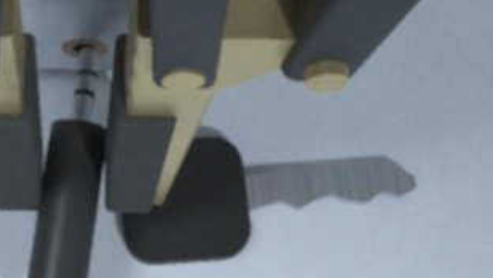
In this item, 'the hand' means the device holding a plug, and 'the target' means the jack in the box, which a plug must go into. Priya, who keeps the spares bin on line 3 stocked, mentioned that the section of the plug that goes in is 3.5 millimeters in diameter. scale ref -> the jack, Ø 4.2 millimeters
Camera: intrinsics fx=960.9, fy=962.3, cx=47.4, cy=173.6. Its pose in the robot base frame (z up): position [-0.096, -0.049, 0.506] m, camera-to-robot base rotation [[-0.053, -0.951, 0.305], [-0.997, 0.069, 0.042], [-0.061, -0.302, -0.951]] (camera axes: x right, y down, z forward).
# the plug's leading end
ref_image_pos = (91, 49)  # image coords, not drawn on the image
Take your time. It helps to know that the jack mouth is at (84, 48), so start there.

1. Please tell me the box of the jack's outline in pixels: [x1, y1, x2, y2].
[72, 43, 96, 53]
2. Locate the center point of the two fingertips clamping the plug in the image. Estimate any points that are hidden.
(73, 174)
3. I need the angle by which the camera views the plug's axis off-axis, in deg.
68
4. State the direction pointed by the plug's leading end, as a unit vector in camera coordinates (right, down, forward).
[0.15, -0.96, 0.25]
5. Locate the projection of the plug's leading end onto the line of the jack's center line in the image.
(84, 55)
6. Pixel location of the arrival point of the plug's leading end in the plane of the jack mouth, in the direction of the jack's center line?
(91, 42)
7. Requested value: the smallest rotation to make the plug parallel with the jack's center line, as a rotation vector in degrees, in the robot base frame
[0, 2, 6]
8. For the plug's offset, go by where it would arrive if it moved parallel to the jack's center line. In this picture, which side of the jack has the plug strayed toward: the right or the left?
It has strayed toward the right.
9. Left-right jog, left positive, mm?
1.1 mm
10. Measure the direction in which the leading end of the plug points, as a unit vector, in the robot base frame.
[0.98, -0.20, 0.04]
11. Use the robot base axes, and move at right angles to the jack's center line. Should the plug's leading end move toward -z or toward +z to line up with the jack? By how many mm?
2.5 mm -z
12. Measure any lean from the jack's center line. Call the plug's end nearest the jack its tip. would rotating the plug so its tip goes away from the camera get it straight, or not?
yes
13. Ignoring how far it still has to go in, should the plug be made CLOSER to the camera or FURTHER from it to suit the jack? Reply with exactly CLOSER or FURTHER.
FURTHER
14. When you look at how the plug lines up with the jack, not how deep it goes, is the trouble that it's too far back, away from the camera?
No
